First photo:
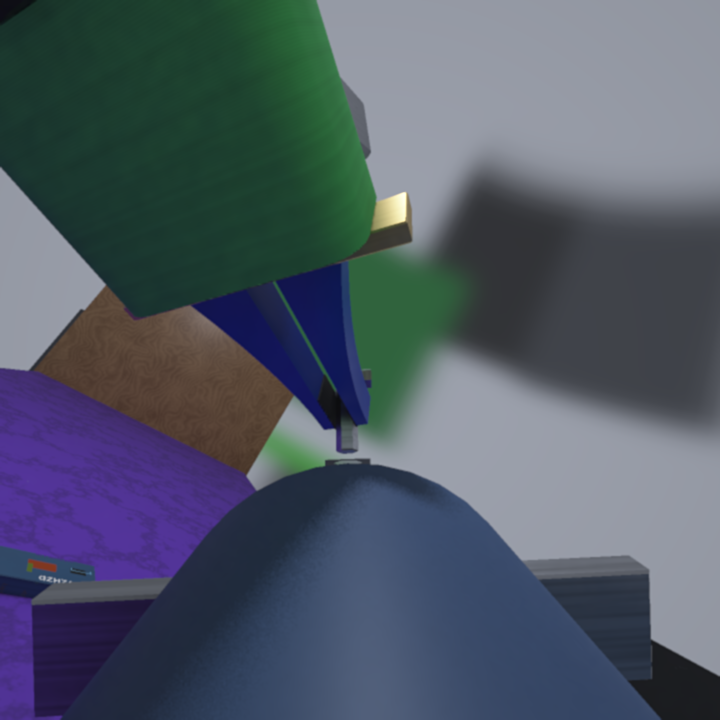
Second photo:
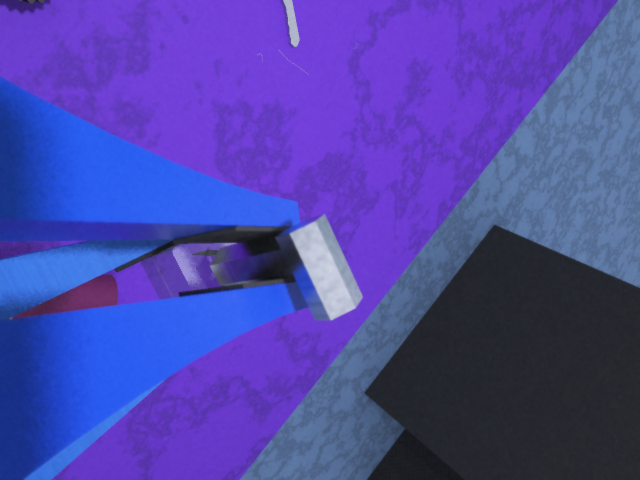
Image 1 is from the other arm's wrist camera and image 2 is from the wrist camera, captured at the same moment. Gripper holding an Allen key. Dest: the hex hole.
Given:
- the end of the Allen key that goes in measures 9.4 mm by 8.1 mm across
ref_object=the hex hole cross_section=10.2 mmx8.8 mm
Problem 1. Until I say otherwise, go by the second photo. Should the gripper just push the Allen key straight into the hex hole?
Yes. It's lined up and straight, so push it straight in.
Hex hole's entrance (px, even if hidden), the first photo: (347, 462)
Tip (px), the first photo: (347, 452)
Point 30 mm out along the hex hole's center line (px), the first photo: (346, 394)
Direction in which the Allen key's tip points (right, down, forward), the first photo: [0.04, 0.90, -0.43]
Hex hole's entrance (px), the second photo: (219, 269)
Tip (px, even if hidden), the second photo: (228, 267)
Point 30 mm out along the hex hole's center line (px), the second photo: (288, 254)
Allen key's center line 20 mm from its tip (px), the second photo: (273, 257)
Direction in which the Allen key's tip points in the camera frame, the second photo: [-0.57, 0.13, 0.81]
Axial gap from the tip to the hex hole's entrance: 4 mm
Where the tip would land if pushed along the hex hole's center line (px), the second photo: (220, 268)
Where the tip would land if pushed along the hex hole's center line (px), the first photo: (347, 462)
